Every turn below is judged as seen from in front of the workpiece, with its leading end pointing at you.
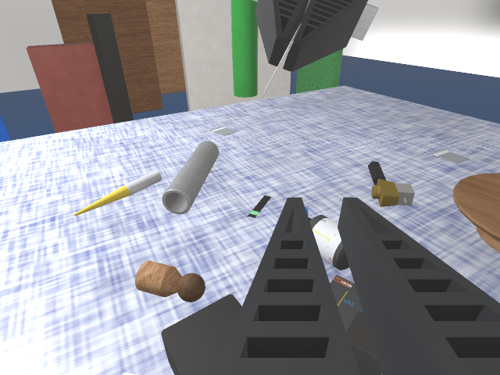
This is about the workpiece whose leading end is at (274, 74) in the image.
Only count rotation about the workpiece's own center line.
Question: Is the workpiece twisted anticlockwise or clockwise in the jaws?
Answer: clockwise
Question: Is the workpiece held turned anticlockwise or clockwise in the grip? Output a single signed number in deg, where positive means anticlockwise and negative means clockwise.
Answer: -10
